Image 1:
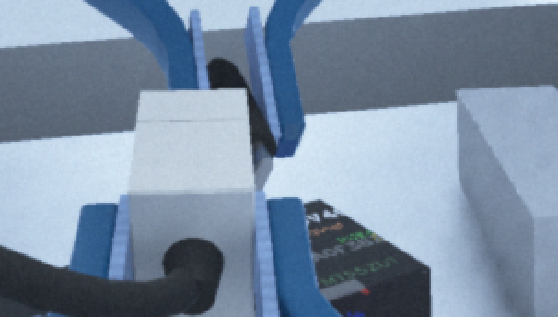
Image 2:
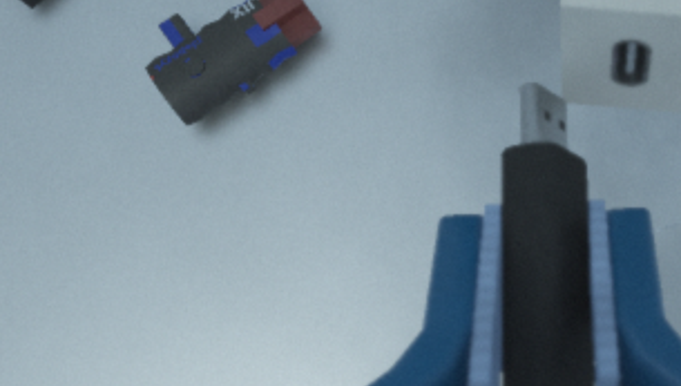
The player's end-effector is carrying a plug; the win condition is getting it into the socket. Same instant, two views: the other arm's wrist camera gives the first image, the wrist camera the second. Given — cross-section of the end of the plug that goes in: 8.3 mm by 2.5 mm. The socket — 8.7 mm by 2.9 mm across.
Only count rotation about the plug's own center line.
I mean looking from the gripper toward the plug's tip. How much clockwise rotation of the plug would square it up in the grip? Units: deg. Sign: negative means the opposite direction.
25

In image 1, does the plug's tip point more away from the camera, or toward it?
Toward

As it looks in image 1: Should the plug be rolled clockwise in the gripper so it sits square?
No
